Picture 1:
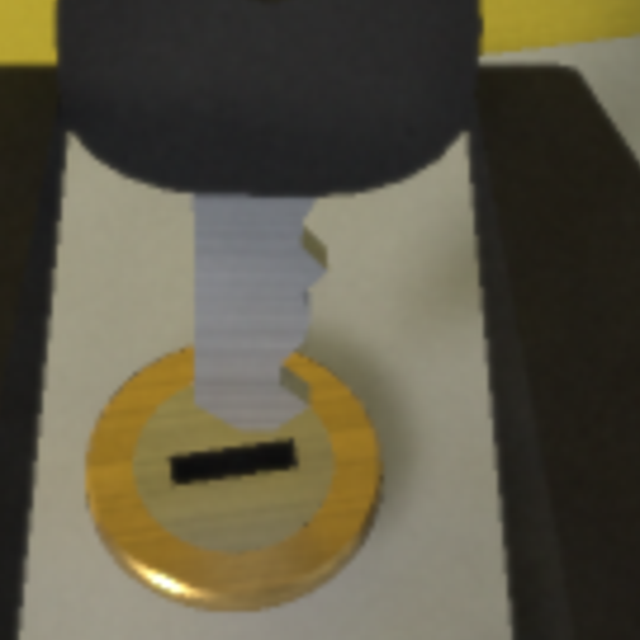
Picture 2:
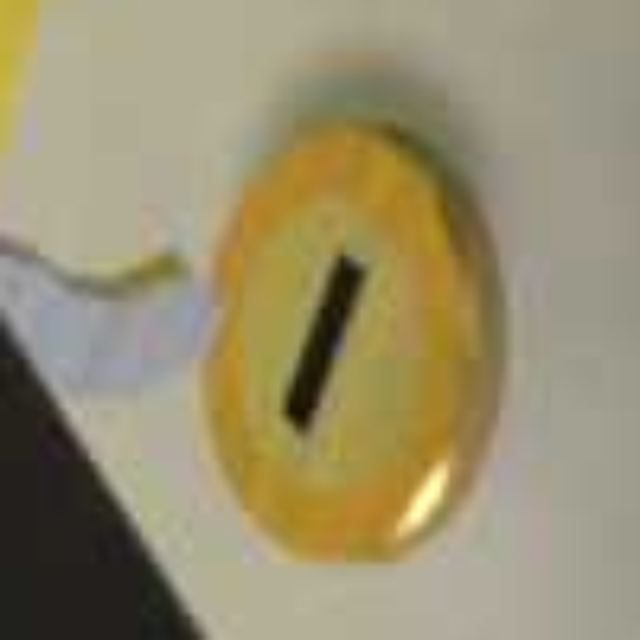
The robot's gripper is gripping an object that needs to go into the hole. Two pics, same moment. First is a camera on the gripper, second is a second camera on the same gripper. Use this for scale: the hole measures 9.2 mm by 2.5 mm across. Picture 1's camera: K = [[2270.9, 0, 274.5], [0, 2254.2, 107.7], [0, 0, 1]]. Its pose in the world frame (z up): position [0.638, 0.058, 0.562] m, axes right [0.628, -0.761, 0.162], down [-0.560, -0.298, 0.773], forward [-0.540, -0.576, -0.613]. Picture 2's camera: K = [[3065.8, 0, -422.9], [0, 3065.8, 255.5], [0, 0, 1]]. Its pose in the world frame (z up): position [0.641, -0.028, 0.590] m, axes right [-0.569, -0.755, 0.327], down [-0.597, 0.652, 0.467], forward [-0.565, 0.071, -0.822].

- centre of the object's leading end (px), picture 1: (257, 418)
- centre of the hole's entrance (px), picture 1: (233, 462)
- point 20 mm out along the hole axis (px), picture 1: (229, 311)
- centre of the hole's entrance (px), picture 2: (323, 343)
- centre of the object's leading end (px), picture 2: (206, 324)
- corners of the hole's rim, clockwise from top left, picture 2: (340, 248), (368, 272), (306, 438), (280, 412)
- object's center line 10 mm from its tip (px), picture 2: (21, 306)
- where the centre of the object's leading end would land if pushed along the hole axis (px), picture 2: (349, 330)
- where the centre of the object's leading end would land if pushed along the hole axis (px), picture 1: (257, 476)
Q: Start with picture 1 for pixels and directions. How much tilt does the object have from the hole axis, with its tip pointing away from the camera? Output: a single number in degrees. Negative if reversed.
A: -3
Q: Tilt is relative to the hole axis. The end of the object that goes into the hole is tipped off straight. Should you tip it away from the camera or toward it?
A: away
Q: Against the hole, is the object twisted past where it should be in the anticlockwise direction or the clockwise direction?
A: clockwise
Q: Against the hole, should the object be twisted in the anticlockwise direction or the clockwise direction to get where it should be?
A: anticlockwise
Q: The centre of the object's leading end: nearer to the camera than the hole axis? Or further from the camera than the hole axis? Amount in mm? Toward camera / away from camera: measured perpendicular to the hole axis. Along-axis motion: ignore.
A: nearer, 1.2 mm
